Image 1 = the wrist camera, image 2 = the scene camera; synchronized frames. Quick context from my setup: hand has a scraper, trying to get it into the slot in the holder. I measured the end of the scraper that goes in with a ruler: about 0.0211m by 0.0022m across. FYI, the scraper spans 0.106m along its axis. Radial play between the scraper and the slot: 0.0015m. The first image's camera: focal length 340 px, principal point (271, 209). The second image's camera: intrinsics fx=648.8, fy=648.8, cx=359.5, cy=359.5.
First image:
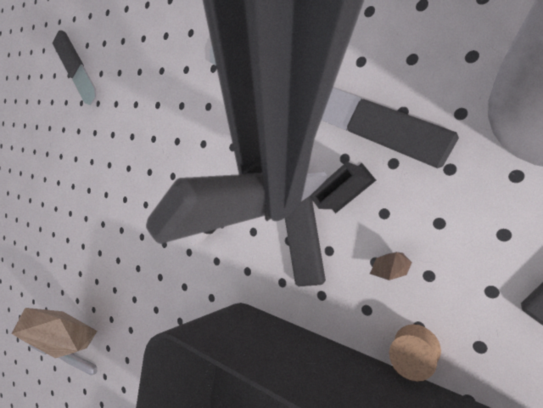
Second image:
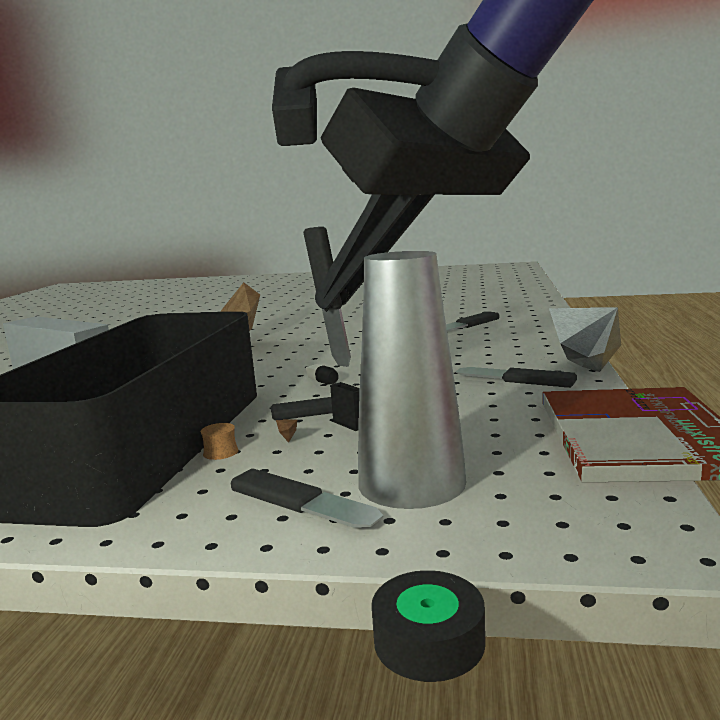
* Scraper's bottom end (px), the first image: (317, 186)
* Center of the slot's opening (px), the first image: (332, 185)
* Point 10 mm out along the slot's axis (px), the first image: (326, 184)
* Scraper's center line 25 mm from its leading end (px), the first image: (297, 190)
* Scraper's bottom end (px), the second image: (343, 365)
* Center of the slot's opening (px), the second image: (346, 387)
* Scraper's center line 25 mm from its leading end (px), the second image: (336, 334)
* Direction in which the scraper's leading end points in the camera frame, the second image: [0.19, 0.94, 0.28]
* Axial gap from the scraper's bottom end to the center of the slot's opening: 16.6 mm
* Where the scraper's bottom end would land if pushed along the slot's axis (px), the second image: (344, 386)
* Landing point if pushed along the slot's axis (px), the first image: (328, 188)
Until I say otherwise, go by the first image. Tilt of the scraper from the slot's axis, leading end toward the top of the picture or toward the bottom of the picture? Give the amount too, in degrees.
7° up
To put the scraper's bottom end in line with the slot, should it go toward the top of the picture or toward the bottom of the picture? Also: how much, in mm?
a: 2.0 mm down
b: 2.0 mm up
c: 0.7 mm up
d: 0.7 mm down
b
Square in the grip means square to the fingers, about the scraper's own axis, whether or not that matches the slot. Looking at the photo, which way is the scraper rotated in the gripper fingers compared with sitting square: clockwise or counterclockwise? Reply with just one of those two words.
clockwise
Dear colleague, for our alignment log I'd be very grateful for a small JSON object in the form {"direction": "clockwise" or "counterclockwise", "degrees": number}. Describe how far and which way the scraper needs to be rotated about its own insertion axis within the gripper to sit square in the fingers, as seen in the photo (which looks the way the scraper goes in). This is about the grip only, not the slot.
{"direction": "counterclockwise", "degrees": 8}
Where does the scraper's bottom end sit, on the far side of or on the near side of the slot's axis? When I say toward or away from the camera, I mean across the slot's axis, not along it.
Far side
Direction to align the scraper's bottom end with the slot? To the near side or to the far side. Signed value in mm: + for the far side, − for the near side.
-2.0
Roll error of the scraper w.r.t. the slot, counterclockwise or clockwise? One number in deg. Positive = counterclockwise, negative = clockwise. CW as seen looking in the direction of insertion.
+2
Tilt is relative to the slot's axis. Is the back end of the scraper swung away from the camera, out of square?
No
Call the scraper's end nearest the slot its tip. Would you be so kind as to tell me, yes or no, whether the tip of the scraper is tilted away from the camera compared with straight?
Yes
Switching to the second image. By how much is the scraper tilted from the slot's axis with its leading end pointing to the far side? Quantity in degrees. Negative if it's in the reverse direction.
+1
